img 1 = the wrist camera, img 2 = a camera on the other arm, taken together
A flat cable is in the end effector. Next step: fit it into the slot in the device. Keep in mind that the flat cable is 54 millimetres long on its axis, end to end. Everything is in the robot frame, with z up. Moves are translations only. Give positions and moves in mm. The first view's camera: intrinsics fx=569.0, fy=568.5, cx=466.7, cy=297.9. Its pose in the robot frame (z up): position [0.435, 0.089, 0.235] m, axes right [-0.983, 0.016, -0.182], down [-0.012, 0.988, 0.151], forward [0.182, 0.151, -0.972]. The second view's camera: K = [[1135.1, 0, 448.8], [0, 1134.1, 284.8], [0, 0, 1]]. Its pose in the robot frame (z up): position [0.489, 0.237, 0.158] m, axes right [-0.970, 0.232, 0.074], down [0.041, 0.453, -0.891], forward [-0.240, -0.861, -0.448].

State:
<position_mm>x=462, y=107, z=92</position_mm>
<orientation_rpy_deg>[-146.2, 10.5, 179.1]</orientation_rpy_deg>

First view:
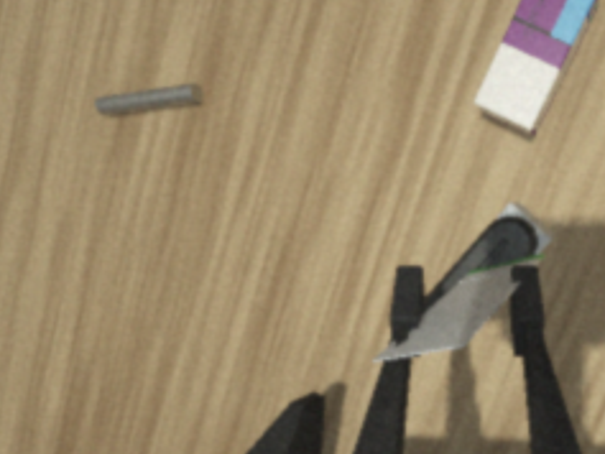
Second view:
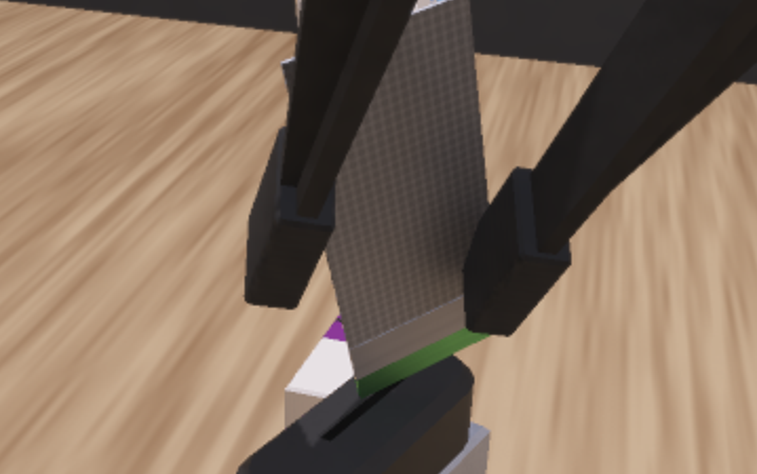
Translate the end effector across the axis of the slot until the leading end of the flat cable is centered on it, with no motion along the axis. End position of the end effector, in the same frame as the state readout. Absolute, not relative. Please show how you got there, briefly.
Now at x=462, y=107, z=92
Move by x=9, y=3, z=0
x: 462 + 9 = 471
y: 107 + 3 = 110
z: 92 + 0 = 92
Final answer: x=471, y=110, z=92

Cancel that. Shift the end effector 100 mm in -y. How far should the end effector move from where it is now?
x=0, y=-100, z=0
